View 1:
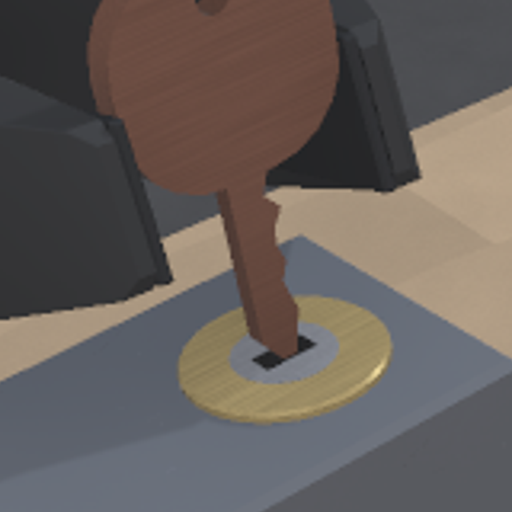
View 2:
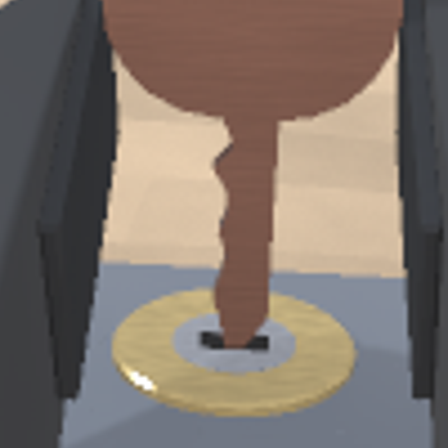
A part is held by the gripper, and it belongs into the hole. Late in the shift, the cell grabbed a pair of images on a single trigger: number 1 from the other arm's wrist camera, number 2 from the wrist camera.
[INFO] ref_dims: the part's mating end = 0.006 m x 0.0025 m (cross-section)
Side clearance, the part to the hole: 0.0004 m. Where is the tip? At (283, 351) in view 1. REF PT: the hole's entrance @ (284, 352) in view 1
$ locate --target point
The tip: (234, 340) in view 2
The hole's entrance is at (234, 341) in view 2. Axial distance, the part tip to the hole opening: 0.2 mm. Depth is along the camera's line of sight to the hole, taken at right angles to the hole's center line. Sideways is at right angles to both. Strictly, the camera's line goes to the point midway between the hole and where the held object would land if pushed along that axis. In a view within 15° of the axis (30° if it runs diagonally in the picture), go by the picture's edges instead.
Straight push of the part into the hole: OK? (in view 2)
Yes. It's lined up and straight, so guide it straight in.

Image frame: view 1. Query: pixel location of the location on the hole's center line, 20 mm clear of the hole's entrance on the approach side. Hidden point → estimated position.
(250, 201)

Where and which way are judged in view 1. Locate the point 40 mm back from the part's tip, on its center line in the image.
(211, 34)

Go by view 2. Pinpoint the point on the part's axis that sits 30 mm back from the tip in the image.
(250, 47)

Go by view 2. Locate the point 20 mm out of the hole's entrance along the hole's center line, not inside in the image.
(244, 150)

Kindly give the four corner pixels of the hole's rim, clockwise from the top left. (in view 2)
(200, 332), (269, 335), (269, 351), (198, 348)

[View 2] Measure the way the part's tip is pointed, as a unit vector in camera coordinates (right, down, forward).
[-0.06, 0.93, 0.35]

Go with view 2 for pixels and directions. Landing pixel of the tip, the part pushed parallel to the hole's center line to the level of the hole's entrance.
(234, 341)

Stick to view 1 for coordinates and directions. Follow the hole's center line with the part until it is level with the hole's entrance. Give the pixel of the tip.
(284, 352)
